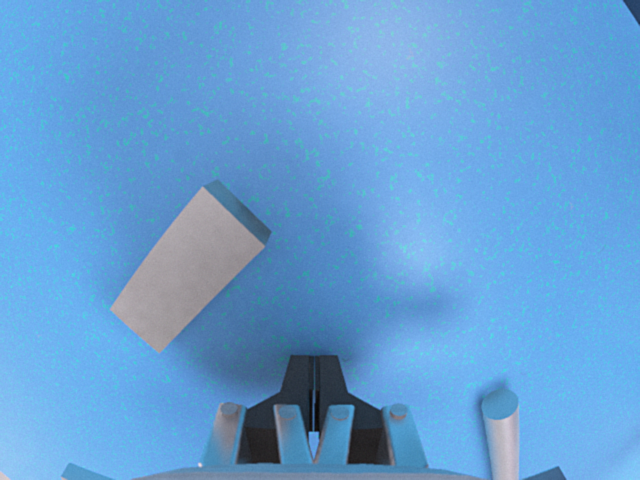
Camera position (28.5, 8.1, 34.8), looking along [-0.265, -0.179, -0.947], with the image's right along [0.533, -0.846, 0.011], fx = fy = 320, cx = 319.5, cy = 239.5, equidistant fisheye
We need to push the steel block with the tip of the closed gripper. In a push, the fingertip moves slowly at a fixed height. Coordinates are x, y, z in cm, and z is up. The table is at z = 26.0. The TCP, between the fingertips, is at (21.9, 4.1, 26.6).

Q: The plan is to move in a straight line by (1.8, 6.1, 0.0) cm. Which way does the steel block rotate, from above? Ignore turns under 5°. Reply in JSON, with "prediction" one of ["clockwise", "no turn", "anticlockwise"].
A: {"prediction": "anticlockwise"}

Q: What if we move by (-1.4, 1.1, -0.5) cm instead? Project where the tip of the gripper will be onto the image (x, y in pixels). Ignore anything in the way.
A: (268, 380)
